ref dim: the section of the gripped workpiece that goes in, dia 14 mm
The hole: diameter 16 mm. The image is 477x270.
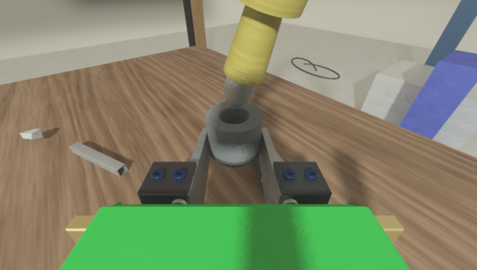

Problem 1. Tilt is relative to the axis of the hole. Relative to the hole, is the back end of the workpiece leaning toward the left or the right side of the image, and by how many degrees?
Toward the right side, 14.7 degrees
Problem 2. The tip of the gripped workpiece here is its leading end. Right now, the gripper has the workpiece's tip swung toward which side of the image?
Left
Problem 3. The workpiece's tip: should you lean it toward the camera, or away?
toward
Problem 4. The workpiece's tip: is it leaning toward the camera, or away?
away
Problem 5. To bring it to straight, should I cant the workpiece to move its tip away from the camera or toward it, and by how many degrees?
Tip toward the camera, 11.4°
